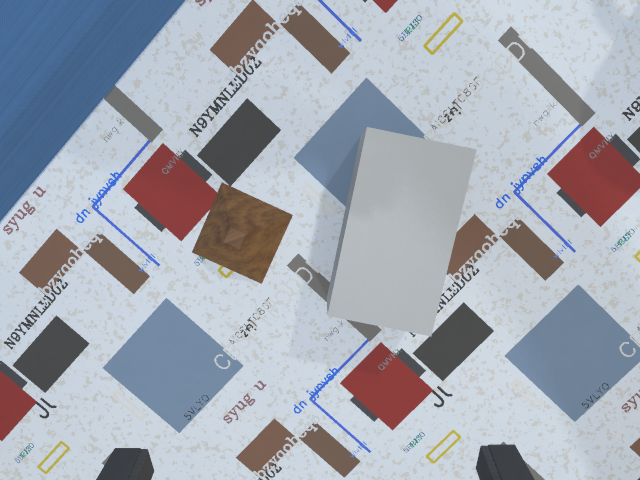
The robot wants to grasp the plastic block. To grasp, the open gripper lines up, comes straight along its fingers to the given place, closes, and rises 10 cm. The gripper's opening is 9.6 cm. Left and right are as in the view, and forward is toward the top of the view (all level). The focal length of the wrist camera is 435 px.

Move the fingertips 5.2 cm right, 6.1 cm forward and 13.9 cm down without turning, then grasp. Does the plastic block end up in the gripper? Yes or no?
Yes

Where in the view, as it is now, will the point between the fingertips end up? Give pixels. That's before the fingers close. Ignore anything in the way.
(407, 216)

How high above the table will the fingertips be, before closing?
1.2 cm
